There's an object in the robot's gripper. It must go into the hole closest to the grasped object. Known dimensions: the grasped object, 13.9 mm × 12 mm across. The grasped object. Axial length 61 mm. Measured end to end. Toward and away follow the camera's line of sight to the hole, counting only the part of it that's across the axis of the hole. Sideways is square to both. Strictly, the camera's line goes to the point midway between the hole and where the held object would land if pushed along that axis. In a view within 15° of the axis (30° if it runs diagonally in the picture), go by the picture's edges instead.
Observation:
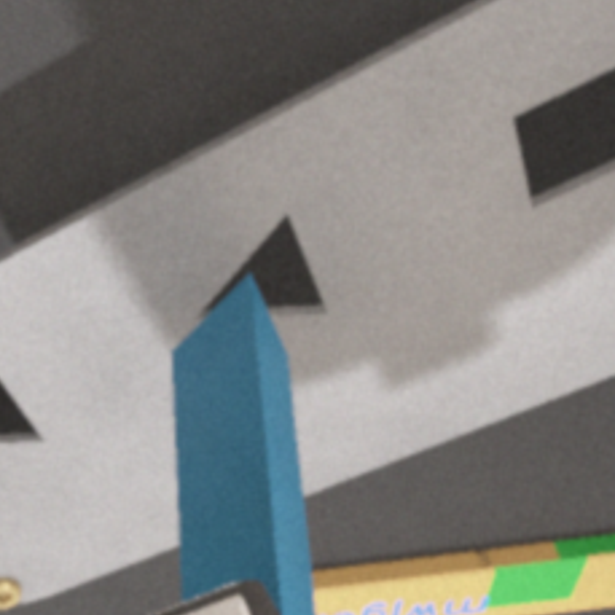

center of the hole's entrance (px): (269, 283)
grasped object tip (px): (235, 325)
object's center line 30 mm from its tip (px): (252, 529)
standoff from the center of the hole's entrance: 3.5 mm
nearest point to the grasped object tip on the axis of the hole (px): (275, 302)
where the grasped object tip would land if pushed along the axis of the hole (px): (230, 306)

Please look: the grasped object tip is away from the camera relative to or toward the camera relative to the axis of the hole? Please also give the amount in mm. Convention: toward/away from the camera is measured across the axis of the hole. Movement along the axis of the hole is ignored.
away, 1.2 mm

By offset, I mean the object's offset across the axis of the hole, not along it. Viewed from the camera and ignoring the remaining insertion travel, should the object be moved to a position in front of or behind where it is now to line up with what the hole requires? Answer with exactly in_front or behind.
in_front

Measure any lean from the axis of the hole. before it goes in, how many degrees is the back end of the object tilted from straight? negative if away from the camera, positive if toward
-2°

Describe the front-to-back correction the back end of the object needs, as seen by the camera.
Leaning toward the camera
